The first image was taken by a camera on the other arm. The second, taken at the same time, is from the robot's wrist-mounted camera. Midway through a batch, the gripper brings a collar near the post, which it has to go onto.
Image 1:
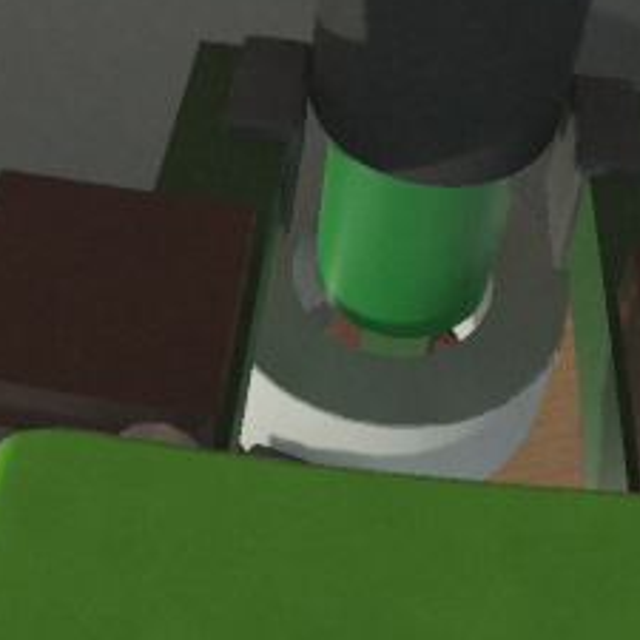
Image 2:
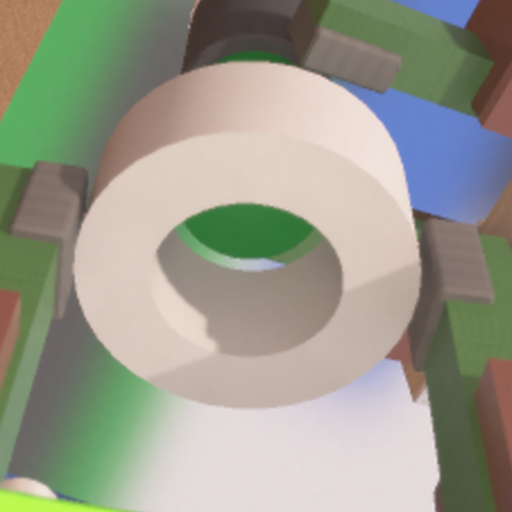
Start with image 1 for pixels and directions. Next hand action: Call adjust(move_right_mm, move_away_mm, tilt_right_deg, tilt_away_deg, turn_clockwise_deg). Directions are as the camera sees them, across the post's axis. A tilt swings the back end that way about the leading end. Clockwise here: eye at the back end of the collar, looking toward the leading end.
adjust(0.9, -0.1, 0, 0, 0)
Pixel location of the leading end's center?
(393, 274)
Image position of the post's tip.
(402, 268)
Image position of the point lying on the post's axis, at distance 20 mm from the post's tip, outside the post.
(382, 365)
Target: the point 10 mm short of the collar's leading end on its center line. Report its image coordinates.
(383, 324)
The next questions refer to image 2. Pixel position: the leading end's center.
(251, 201)
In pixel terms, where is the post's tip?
(249, 200)
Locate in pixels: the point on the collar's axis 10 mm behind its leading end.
(248, 243)
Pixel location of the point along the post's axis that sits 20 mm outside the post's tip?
(245, 289)
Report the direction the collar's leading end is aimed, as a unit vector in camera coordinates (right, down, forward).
[0.07, -0.46, 0.89]
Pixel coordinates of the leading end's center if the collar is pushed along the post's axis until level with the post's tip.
(251, 195)
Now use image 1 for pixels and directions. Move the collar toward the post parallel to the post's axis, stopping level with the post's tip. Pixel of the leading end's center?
(394, 266)
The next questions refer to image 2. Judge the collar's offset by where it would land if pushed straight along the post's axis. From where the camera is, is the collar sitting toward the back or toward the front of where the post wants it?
front
